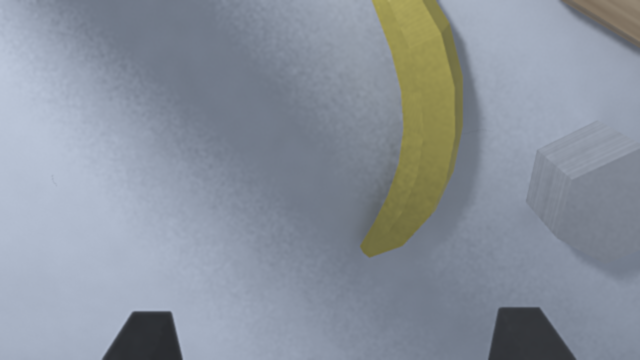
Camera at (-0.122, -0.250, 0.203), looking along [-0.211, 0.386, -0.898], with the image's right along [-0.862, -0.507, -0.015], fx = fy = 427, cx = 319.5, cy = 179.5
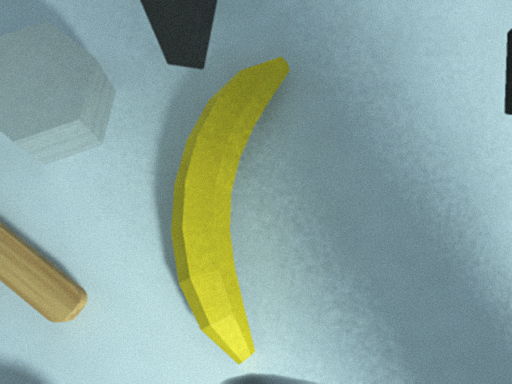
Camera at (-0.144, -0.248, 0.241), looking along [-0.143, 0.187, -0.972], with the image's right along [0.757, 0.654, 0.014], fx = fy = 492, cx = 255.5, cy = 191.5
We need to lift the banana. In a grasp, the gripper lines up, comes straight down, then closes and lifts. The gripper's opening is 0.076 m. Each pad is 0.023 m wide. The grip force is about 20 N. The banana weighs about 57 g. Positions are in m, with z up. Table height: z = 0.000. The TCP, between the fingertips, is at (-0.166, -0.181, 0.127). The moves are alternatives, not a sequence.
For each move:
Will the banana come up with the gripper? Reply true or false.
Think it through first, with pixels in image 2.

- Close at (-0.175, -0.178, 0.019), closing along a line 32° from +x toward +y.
Open fingertips: (216, 140) and (375, 164)
Their height above the table: 0.019 m
Way in: a finger hits the banana at (206, 160).
Answer: false

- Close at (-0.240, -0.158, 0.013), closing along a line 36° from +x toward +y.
Open fingertips: (149, 42) and (297, 54)
Their height above the table: 0.013 m
Way in: clear.
The fingers overlap it by 0.005 m from their tips.
They meet a corner or a slope.
That's too steep for friction to hold.
Answer: false

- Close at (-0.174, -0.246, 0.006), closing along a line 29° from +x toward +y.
Open fingertips: (126, 248) and (283, 280)
Their height above the table: 0.006 m
Way in: clear.
The fingers overlap it by 0.018 m from their tips.
Width at the pads: 0.037 m
Once gripped, the pads press on it head-on.
Weight: about 57 g
Center of mass: (218, 190), 0.037 m horizontally from the middle of where it's gripped
The pads can hold that.
Answer: true

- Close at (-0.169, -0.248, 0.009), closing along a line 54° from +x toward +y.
Open fingertips: (127, 293) and (287, 255)
Their height above the table: 0.009 m
Way in: clear.
The fingers overlap it by 0.015 m from their tips.
Width at the pads: 0.027 m
Once gripped, the pads press on it head-on.
Weight: about 57 g
Center of mass: (218, 190), 0.040 m horizontally from the middle of where it's gripped
The pads can hold that.
Answer: true

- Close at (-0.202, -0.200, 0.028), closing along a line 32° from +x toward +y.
Open fingertips: (140, 132) and (305, 156)
Their height above the table: 0.028 m
Way in: clear.
Between the pads: nothing. They close 0.004 m short of it.
Answer: false
